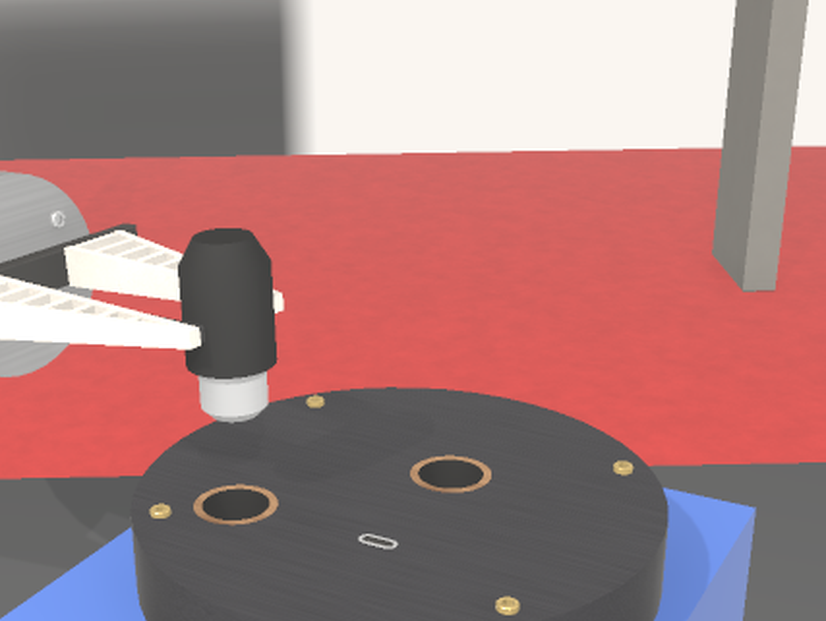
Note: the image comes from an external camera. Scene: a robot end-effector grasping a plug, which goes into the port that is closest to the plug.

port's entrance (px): (235, 504)
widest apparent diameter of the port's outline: 68 px
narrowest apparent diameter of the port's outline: 32 px
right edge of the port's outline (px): (269, 502)
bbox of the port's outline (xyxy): [201, 488, 269, 520]
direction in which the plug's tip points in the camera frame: [0.04, 0.92, 0.38]
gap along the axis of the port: 24 mm
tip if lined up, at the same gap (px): (231, 420)
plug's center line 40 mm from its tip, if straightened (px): (228, 265)
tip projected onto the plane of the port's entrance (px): (239, 496)
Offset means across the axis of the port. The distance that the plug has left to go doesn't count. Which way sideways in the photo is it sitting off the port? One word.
right
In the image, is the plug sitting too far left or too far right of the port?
Right
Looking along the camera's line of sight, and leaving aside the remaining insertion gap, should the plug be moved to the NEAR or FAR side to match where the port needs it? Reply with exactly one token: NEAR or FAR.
NEAR
